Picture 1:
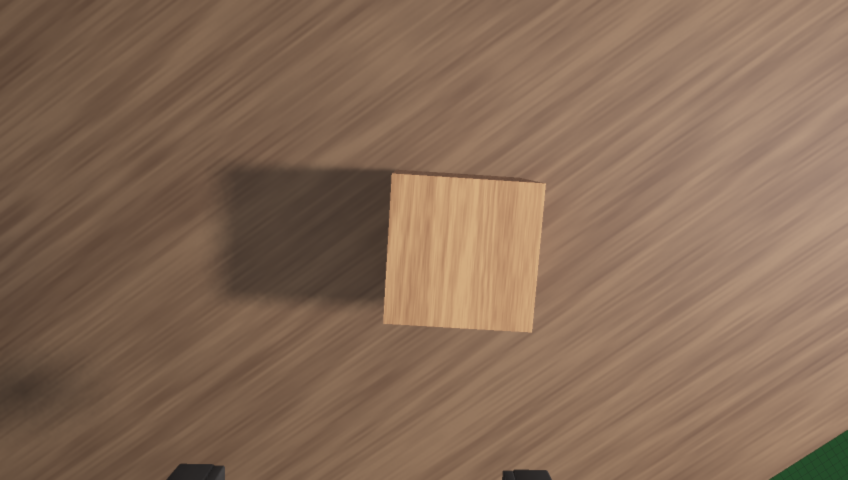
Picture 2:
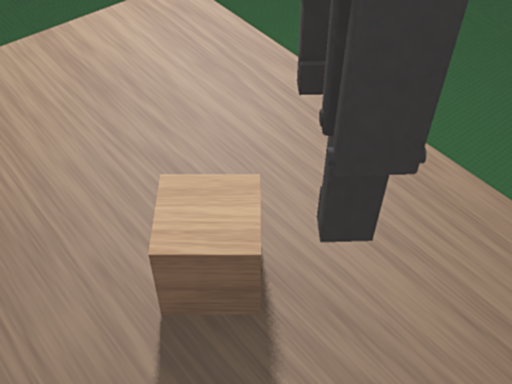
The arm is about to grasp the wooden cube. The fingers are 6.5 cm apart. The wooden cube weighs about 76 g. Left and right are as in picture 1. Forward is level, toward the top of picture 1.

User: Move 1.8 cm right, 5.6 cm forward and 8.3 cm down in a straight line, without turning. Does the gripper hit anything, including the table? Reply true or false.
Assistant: true
